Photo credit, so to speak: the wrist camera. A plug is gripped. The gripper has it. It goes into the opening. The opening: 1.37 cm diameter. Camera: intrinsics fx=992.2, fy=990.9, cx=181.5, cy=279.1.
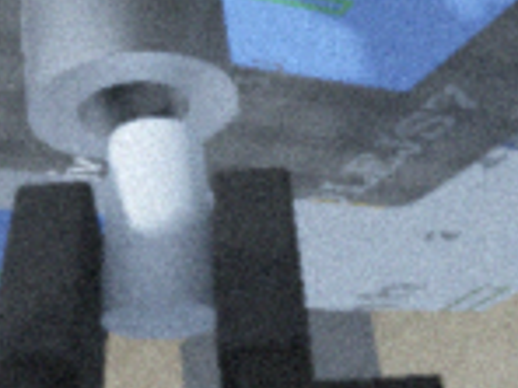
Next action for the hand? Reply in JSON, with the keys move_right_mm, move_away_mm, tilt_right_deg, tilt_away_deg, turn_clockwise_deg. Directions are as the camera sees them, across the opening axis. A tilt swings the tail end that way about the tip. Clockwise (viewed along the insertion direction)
{"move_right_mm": -2.3, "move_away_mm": -3.0, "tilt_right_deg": 4, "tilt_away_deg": 1, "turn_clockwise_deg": 0}
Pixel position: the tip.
[155, 142]
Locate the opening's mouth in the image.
[133, 111]
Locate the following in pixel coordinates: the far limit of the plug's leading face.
[157, 163]
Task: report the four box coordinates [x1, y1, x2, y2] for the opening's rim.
[77, 81, 189, 138]
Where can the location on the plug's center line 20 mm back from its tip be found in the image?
[160, 294]
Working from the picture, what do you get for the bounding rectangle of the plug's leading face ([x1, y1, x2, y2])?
[110, 118, 200, 163]
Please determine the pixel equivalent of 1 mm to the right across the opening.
8.2
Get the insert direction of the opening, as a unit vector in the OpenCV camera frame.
[-0.11, -0.93, 0.34]
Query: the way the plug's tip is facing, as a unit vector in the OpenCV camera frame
[-0.04, -0.93, 0.36]
